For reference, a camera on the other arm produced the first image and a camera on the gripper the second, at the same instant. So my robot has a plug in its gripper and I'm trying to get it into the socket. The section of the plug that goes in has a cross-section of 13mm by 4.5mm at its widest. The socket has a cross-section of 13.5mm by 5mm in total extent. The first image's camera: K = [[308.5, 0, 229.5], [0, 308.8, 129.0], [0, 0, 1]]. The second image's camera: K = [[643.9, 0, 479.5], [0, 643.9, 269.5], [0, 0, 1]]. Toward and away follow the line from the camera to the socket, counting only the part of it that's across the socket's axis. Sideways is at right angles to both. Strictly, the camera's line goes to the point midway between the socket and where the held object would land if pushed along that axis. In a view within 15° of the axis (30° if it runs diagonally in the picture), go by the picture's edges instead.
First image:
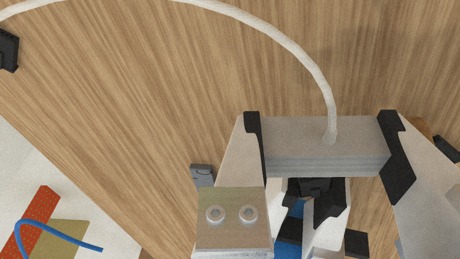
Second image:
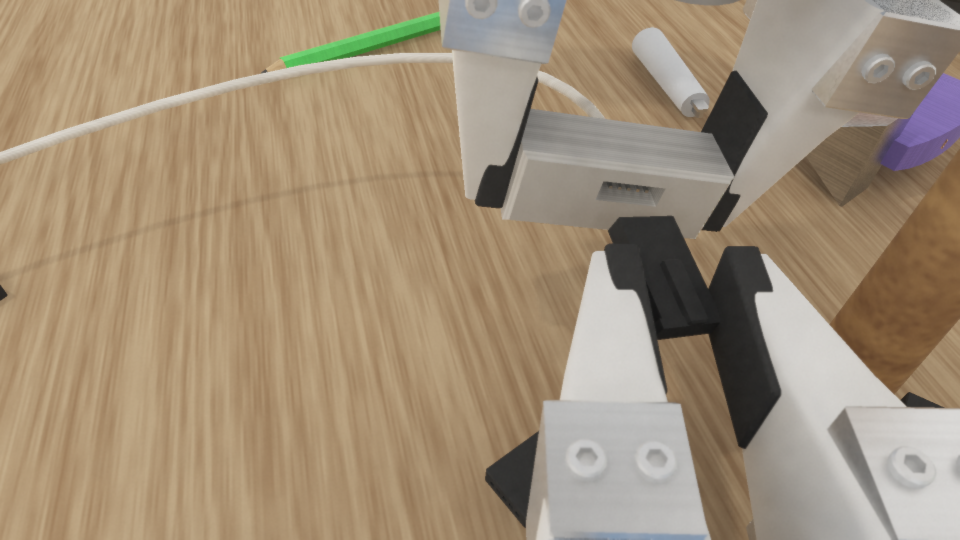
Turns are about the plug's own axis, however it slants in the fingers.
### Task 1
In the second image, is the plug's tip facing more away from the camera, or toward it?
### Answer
Away
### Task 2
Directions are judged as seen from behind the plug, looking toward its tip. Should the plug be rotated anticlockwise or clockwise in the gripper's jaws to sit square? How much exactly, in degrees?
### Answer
Anticlockwise, 19 deg
